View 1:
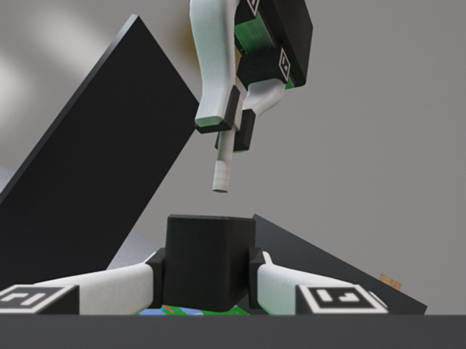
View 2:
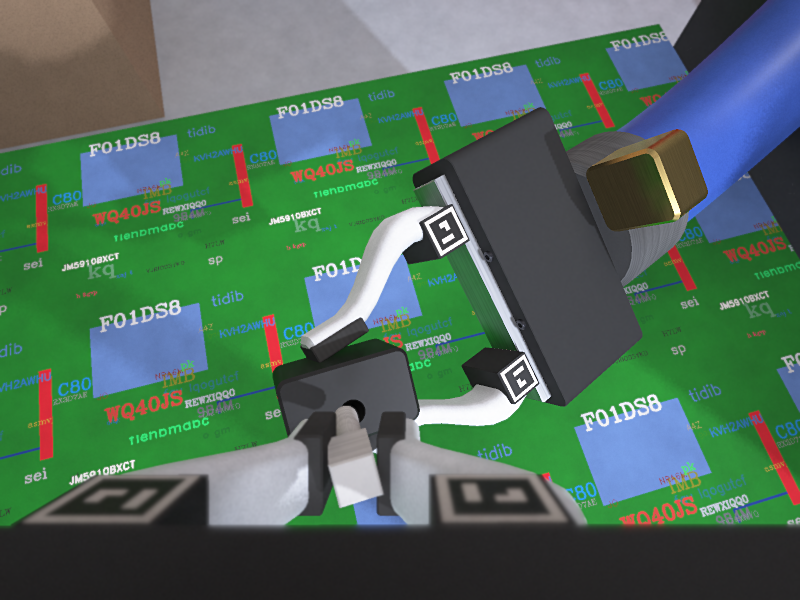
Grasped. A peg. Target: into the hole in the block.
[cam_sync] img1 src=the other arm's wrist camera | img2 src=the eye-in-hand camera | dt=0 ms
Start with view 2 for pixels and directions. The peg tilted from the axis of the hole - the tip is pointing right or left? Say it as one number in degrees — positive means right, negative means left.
+8

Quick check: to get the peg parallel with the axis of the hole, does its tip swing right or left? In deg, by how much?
Left, 8°

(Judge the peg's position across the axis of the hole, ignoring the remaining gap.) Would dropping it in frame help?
Yes

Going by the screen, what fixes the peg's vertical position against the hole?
Bring it lower

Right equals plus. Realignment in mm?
5 mm
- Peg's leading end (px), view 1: [220, 191]
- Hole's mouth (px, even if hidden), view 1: [210, 216]
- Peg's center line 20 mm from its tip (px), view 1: [225, 152]
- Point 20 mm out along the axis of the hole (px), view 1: [212, 174]
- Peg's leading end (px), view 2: [345, 417]
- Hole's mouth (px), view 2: [352, 412]
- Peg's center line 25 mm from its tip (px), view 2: [349, 440]
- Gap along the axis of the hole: 13 mm
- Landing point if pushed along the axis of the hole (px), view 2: [339, 408]
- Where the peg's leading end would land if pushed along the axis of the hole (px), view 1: [218, 216]
